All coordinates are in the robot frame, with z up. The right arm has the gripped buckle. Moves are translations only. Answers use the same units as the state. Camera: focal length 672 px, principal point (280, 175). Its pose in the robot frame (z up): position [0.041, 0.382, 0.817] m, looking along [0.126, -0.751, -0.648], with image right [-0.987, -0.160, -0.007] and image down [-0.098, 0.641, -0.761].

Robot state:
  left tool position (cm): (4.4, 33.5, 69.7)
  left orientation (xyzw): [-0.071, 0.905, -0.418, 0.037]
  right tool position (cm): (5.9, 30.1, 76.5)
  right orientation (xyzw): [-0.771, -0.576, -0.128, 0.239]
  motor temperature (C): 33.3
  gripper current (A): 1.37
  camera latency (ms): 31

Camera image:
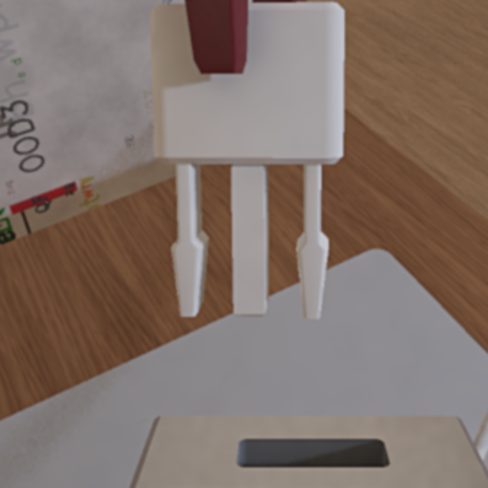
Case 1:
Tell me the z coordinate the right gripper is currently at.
76.5 cm

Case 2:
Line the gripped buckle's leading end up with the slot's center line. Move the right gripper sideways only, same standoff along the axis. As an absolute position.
(5.0, 30.0, 76.5)
